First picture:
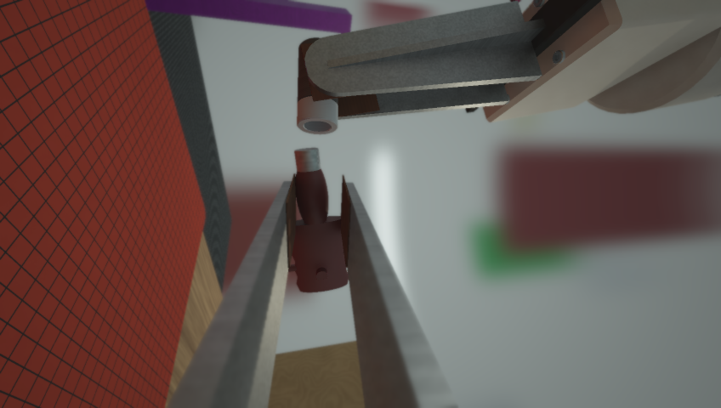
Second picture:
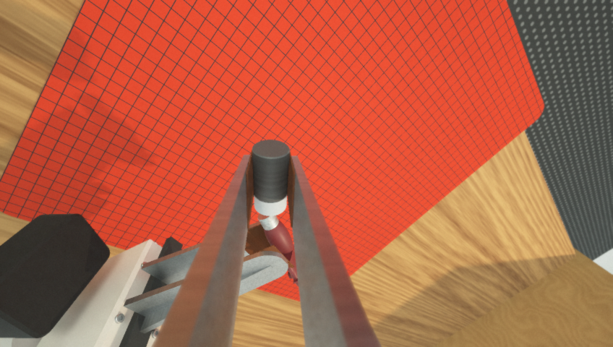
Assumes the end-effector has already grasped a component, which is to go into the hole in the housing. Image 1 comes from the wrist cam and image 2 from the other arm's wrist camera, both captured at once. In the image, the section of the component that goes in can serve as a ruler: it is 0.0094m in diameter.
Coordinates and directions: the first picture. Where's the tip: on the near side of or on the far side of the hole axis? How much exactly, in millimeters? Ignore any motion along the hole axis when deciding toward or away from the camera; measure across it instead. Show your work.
The first picture: tip at (306, 149), hole at (317, 127)
The second picture: tip at (265, 213), hole at (270, 205)
Let g be the gap along the axis, d the offset away from the first picture's camera, and s the offset to the right in the first picture
s ≈ -4.2 mm
In the first picture it looks 8.4 mm out along the axis: 0.92 g + 0.4 d + 0.01 s = 8.4
In the second picture it looks -2.9 mm across the axis (right is positive): 1.0 d + 0.03 s = -2.9
Solving: g = 10.4 mm, d = -2.8 mm
=> Near side, 2.8 mm

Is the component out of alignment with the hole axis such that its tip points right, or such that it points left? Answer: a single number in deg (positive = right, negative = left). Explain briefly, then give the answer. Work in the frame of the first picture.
Tip at (306, 149)
50 mm back along its center line: (321, 264)
If it were straight, that would be at (304, 283)
The difference has a component of 17.2 px right
At about 2.56 px/mm, that's 17.2 / 2.56 = 6.7 mm
Its tail end leans asin(6.7 / 50) = 8° that way, so its tip points left
=> -8

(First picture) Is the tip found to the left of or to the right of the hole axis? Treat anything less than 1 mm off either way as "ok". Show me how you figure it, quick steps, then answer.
Tip at (306, 149), hole at (317, 127)
Gap along the axis ≈ 10.4 mm
Pushed straight in, it lands at (306, 123)
Its miss has a component of 10.9 px left
Scale that way ≈ 2.58 px/mm
Offset = 10.9 / 2.58 = 4.2 mm
=> Left

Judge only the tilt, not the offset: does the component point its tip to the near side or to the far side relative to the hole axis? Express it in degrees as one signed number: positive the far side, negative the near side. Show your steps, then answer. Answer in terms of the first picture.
If it were straight, the component would be seen about 71° from end-on
It's seen about 96° from end-on
Its tail end leans 96 - 71 = 25° to the far side, so its tip points to the near side
=> -25

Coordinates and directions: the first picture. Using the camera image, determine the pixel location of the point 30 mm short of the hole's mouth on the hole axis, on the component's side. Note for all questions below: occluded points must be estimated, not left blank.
(316, 201)

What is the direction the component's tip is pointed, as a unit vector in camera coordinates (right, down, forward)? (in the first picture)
[-0.07, -0.95, -0.30]

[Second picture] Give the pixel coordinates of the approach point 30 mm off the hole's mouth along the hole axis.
(270, 243)

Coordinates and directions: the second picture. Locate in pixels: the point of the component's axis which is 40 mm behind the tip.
(292, 260)

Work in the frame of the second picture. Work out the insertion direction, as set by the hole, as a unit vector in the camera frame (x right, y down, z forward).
[0.09, -0.81, -0.57]

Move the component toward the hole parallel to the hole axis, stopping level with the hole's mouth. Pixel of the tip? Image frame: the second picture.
(265, 199)

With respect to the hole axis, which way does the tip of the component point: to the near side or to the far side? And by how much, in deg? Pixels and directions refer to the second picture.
Far side, 8°
